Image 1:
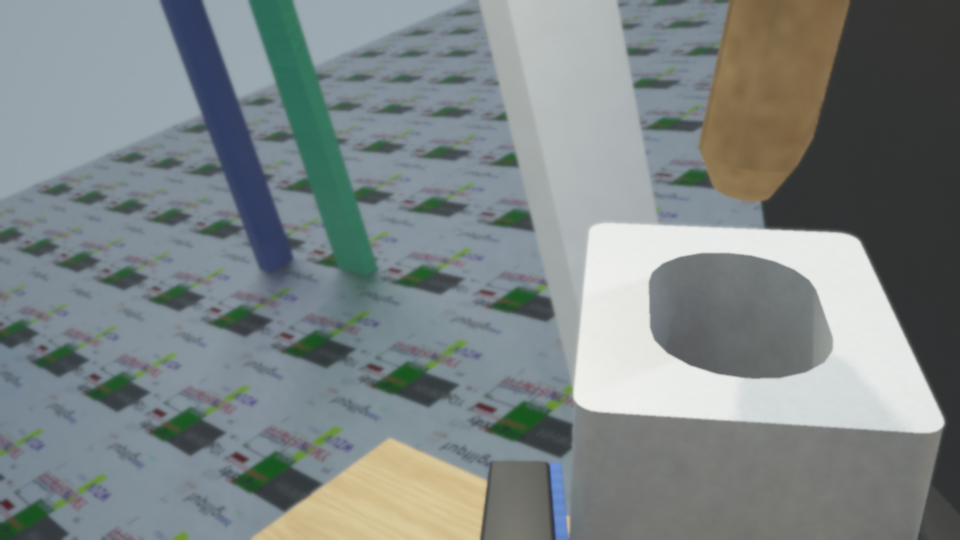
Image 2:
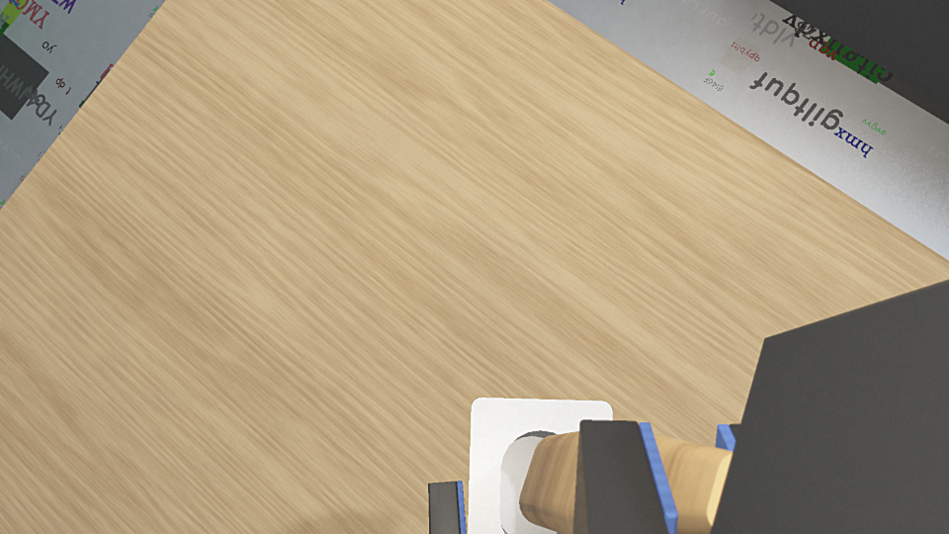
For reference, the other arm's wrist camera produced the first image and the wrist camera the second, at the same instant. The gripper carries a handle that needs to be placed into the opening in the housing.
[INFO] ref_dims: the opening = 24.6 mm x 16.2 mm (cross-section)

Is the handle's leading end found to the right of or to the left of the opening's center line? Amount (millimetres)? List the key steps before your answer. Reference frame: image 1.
Leading end at (747, 180), opening at (735, 308)
Gap along the axis ≈ 11.8 mm
Pushed straight in, it lands at (734, 295)
Its miss has a component of 2.7 px left
Scale that way ≈ 10.81 px/mm
Offset = 2.7 / 10.81 = 0.2 mm
Final answer: Left, 0.2 mm
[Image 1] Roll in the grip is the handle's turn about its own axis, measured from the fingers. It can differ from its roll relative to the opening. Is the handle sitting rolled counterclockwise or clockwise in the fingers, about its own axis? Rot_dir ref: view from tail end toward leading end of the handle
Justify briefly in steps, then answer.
Across its leading end, its midline runs from (720, 174) to (775, 188)
Square in the fingers, that would run from (719, 176) to (775, 185)
So it's rolled about 18° clockwise
Final answer: Clockwise
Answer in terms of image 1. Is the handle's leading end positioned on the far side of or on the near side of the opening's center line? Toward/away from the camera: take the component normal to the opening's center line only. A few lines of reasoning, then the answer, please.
Leading end at (747, 180), opening at (735, 308)
Gap along the axis ≈ 11.8 mm
Pushed straight in, it lands at (734, 295)
Its miss has a component of 12.6 px to the far side
Scale that way ≈ 4.84 px/mm
Offset = 12.6 / 4.84 = 2.6 mm
Final answer: Far side
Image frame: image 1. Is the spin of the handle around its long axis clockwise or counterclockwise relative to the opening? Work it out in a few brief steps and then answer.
Across its leading end, its midline runs from (720, 174) to (775, 188)
Matched to the opening, that would run from (719, 176) to (775, 185)
So it's rolled about 18° clockwise
Final answer: Clockwise
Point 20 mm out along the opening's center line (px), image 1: (759, 102)
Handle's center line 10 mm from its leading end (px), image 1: (773, 74)
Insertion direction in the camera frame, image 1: [0.01, 0.90, 0.45]
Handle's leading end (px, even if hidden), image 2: (544, 479)
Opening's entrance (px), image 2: (540, 492)
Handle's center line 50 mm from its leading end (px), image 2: (608, 484)
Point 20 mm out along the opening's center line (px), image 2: (546, 494)
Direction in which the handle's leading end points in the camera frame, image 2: [-0.11, 0.19, 0.97]
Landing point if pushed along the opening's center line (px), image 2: (541, 479)
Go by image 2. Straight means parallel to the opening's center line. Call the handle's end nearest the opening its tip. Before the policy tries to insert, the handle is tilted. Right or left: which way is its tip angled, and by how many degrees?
Left, 7 degrees
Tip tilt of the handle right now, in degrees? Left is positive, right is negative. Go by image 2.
+7°
